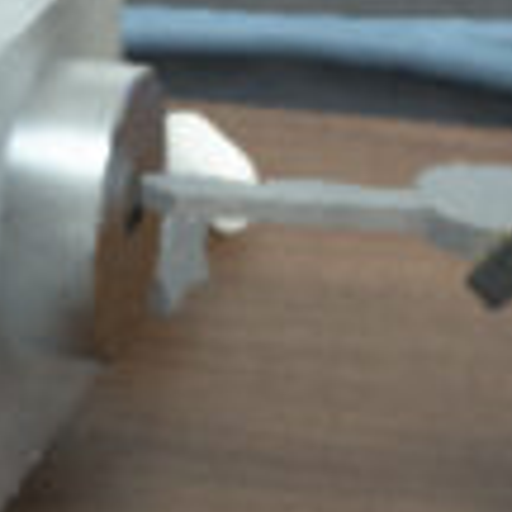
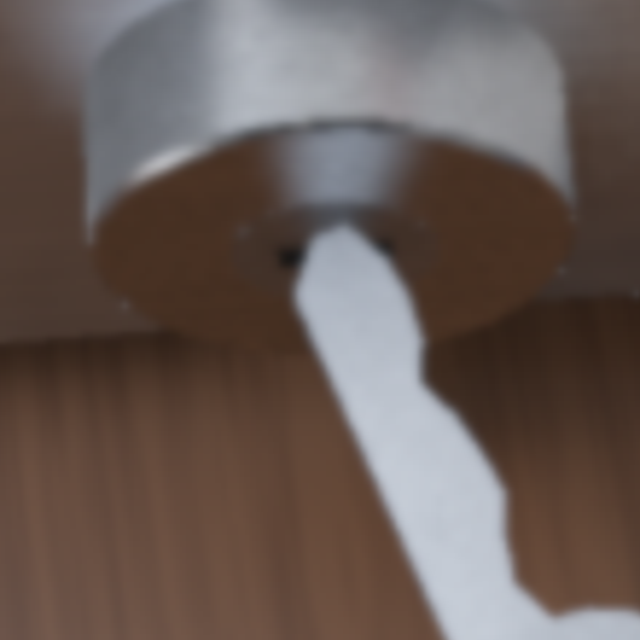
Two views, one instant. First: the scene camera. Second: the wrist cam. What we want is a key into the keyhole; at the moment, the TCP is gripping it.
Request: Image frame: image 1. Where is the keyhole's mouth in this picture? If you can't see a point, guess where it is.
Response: [134, 216]
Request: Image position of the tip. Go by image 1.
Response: [141, 190]
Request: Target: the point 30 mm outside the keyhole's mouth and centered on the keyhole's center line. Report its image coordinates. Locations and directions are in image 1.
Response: [437, 256]
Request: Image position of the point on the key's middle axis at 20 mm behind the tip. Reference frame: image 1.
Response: [341, 203]
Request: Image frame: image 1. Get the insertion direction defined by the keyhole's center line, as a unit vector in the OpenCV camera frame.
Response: [-0.94, -0.09, 0.33]
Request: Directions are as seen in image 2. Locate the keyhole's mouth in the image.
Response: [335, 253]
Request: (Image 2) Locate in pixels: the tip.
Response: [332, 240]
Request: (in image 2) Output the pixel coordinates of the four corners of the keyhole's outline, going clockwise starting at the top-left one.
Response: [275, 247], [391, 238], [395, 259], [280, 268]
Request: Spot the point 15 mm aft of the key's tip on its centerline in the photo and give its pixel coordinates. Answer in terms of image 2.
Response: [428, 454]
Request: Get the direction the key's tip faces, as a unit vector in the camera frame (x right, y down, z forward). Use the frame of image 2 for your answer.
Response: [-0.40, -0.90, 0.18]
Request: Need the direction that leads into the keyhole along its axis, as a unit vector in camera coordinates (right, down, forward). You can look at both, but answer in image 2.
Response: [-0.09, -0.96, 0.26]
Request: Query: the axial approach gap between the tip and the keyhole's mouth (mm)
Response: 0.6
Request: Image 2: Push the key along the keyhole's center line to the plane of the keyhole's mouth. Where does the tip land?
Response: [331, 231]
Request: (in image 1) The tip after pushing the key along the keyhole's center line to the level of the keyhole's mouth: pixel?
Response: [135, 190]
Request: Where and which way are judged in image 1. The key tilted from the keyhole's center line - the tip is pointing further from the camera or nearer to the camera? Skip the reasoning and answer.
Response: nearer
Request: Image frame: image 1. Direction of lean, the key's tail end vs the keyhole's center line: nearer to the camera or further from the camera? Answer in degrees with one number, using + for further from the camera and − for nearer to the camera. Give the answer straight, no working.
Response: 19
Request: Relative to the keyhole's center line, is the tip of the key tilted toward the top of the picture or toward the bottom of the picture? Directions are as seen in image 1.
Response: down
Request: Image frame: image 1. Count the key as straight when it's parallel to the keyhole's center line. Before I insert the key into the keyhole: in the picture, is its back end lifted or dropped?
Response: Lifted
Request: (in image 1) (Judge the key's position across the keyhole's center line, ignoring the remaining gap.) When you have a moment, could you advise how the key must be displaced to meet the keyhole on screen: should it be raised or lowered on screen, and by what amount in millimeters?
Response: Lowered, 2.6 mm
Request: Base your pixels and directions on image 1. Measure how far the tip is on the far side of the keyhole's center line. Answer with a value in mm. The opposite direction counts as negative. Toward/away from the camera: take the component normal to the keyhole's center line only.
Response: -0.9
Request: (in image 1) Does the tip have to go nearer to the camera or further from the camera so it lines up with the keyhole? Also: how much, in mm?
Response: 0.9 mm further
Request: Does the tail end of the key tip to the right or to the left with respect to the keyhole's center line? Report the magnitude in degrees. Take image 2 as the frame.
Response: 19 degrees right
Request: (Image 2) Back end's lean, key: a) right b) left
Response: a
